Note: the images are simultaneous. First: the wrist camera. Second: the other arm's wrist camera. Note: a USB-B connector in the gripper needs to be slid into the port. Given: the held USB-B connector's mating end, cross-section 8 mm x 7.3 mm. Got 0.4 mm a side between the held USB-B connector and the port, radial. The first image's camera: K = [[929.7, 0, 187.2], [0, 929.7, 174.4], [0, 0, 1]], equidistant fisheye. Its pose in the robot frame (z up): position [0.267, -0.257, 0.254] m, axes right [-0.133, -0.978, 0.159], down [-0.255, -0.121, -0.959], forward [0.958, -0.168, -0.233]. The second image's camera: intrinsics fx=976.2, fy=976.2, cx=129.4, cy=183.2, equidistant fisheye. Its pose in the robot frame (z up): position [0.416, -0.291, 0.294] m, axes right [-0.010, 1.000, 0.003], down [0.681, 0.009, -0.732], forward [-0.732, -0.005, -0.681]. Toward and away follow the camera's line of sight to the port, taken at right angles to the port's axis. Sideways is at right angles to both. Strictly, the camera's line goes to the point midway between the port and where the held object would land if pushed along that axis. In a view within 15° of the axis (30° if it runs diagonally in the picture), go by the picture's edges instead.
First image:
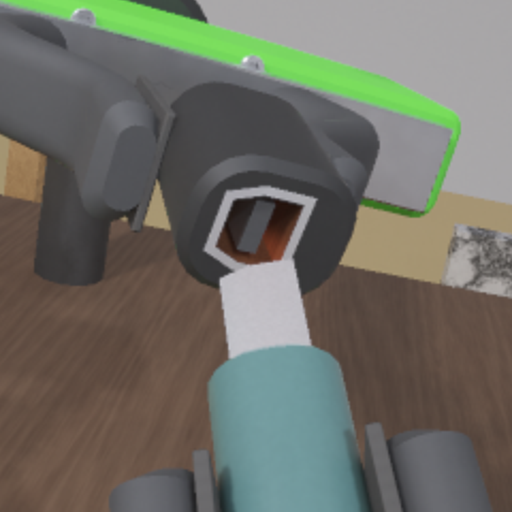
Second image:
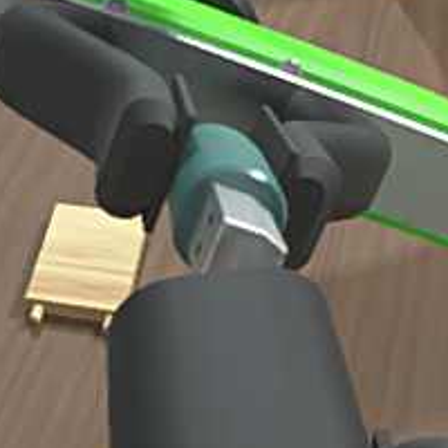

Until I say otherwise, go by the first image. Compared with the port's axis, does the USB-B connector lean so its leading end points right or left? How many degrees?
Right, 9 deg
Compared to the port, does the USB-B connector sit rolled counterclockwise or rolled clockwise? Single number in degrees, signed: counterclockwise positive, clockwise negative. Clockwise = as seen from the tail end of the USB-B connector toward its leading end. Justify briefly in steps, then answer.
Across its leading end, its midline runs from (222, 295) to (294, 284)
Matched to the port, that would run from (224, 283) to (291, 296)
So it's rolled about 28° counterclockwise
Answer: 28
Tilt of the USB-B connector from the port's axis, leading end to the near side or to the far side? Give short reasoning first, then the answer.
Leading end at (258, 290)
20 mm back along its center line: (287, 460)
If it were straight, that would be at (308, 421)
The difference has a component of 35.0 px to the far side
At about 8.33 px/mm, that's 35.0 / 8.33 = 4.2 mm
Its tail end leans asin(4.2 / 20) = 12° that way, so its leading end points to the near side
Answer: Near side
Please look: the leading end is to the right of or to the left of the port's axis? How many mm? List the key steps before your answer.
Leading end at (258, 290), port at (257, 230)
Gap along the axis ≈ 11.1 mm
Pushed straight in, it lands at (237, 235)
Its miss has a component of 20.2 px left
Scale that way ≈ 9.12 px/mm
Offset = 20.2 / 9.12 = 2.2 mm
Answer: Left, 2.2 mm
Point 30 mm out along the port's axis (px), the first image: (331, 406)
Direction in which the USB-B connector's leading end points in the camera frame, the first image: [-0.07, -0.65, 0.76]
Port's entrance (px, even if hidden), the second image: (236, 333)
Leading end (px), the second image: (243, 265)
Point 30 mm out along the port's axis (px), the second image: (204, 161)
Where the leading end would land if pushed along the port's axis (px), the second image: (259, 338)
